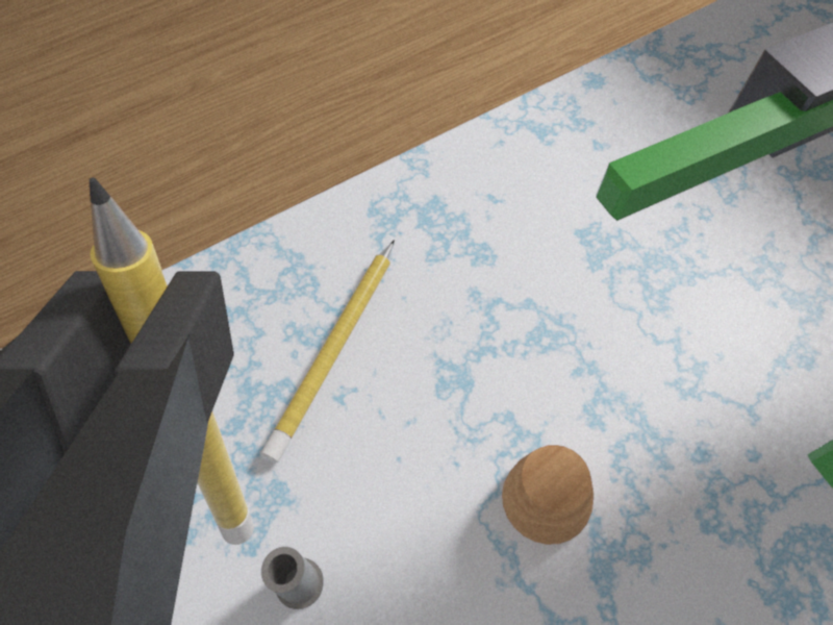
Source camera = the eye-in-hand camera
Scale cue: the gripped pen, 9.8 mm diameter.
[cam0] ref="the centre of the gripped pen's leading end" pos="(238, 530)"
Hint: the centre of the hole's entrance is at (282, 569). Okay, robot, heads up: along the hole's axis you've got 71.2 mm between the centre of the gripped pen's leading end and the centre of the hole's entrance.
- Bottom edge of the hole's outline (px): (281, 584)
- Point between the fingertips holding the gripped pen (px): (157, 315)
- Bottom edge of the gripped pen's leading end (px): (236, 542)
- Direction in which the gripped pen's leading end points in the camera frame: [-0.05, 0.62, 0.78]
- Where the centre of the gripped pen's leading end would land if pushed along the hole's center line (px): (285, 570)
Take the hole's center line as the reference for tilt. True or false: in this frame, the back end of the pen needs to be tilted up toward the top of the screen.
False
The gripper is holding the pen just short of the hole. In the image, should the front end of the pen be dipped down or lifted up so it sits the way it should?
up
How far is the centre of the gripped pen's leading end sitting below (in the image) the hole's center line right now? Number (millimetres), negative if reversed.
0.6
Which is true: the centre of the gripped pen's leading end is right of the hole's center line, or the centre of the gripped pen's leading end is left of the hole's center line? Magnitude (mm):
1.3 mm right
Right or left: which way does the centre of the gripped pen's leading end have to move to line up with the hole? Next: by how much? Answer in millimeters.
1.3 mm left
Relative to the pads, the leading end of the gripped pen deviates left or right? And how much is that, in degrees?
3 degrees left
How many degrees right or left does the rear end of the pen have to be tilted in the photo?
5° left.
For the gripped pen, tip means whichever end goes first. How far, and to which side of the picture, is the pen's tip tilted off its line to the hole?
5° to the left
